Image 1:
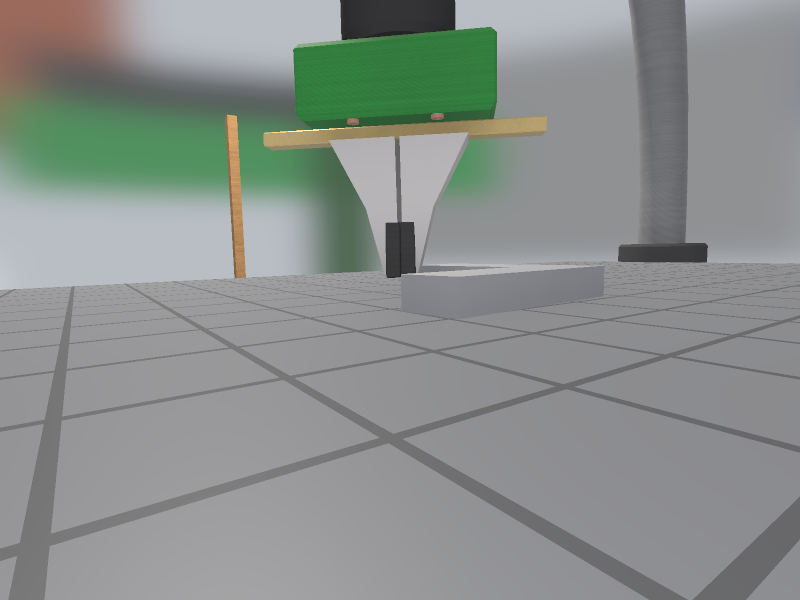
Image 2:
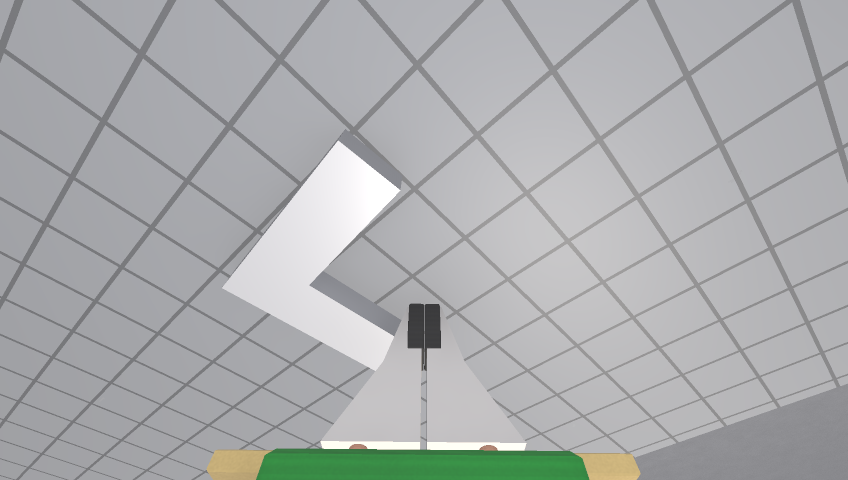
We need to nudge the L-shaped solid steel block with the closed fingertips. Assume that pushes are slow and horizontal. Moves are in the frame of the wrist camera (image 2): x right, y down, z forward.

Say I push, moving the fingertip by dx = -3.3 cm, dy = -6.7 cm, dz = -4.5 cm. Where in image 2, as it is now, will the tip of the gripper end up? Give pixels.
[317, 125]

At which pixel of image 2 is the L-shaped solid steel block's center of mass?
[326, 275]

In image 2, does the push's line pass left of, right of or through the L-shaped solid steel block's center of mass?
Right of it

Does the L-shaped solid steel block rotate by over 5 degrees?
Yes

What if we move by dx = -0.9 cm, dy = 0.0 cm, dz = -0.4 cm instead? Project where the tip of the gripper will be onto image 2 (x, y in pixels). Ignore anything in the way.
[402, 316]

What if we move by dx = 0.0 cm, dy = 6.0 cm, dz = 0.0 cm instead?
[424, 454]
